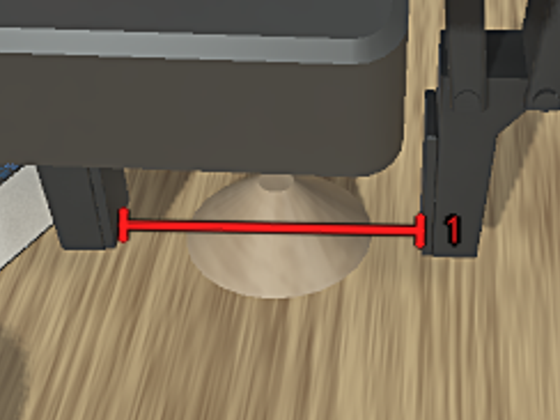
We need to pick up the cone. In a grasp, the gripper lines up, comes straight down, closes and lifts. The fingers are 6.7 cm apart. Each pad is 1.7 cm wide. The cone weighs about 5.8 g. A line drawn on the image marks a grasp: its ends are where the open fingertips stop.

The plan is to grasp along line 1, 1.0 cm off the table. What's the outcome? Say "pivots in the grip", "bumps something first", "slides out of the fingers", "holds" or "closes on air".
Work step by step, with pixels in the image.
Open fingertips: (123, 224) and (420, 230)
Way in: clear.
The fingers overlap it by 0.6 cm from their tips.
They meet a corner or a slope.
That's too steep for friction to hold.
Answer: slides out of the fingers
